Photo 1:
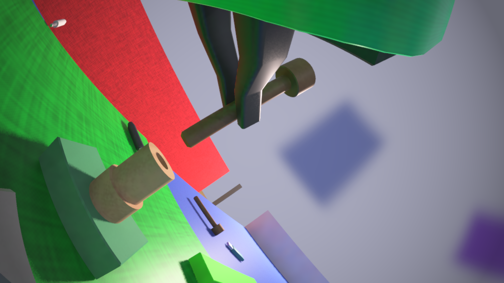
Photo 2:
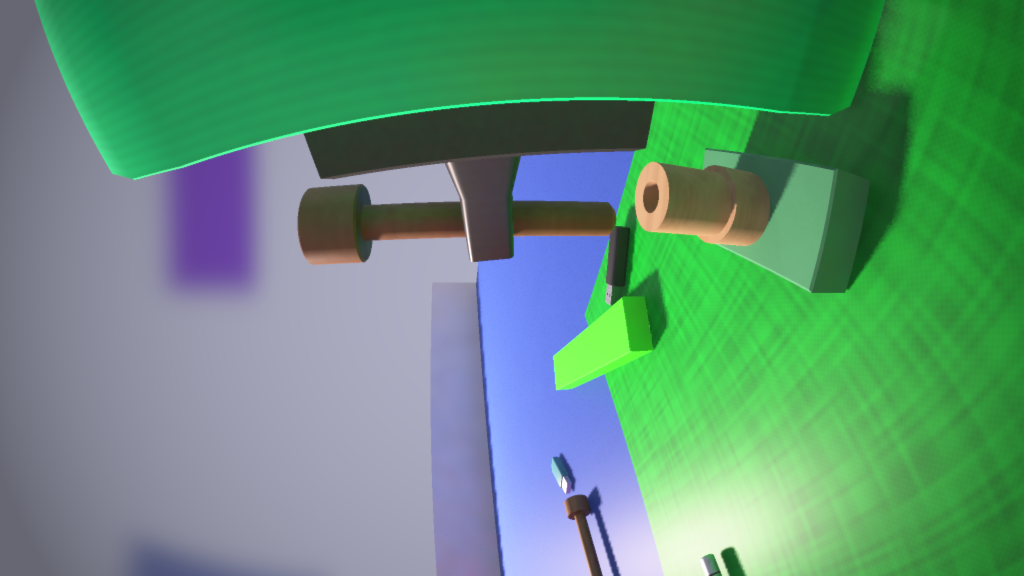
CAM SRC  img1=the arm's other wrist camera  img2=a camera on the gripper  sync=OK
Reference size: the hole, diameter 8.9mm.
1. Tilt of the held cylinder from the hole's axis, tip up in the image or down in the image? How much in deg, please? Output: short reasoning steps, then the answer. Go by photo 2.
Tip at [611, 219]
50 mm back along its center line: [408, 221]
If it were straight, that would be at [407, 212]
The difference has a component of 9.4 px down in the image
At about 4.27 px/mm, that's 9.4 / 4.27 = 2.2 mm
Its rear end leans asin(2.2 / 50) = 3° that way, so its tip points up in the image
Answer: up, 3°

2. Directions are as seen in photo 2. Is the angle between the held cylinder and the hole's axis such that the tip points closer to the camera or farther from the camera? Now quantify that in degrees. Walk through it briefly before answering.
Tip at [611, 219]
50 mm back along its center line: [408, 221]
If it were straight, that would be at [407, 212]
The difference has a component of 0.7 px farther from the camera
At about 0.46 px/mm, that's 0.7 / 0.46 = 1.5 mm
Its rear end leans asin(1.5 / 50) = 2° that way, so its tip points closer to the camera
Answer: closer, 2°

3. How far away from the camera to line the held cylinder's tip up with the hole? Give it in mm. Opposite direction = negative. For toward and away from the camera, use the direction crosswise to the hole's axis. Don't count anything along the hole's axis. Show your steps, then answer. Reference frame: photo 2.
Photo 2: tip at [611, 219], hole at [650, 196]
Photo 1: tip at [183, 141], hole at [161, 160]
Let g be the gap along the axis, d the offset away from photo 2's camera, and s the offset downward in photo 2
s ≈ 6.7 mm
In photo 2 it looks 9.3 mm out along the axis: 0.87 g + 0.48 d - 0.02 s = 9.3
In photo 1 it looks -1.5 mm across the axis (down is positive): 1.0 d + 0.1 s = -1.5
Solving: g = 12.0 mm, d = -2.2 mm
Answer: +2.2
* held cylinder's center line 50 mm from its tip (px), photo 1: [270, 90]
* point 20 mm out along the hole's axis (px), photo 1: [200, 134]
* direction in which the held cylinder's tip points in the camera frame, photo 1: [-0.81, 0.53, -0.26]
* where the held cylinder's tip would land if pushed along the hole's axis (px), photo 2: [653, 222]
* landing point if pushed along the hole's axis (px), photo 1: [162, 156]

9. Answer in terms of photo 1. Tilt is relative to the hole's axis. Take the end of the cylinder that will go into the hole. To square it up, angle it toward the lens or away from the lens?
Away from the lens

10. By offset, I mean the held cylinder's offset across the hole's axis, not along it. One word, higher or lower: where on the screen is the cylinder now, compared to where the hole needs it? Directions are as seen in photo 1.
higher

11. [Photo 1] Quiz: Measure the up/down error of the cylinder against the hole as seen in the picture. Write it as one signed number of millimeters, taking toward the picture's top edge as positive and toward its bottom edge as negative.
+1.5 mm
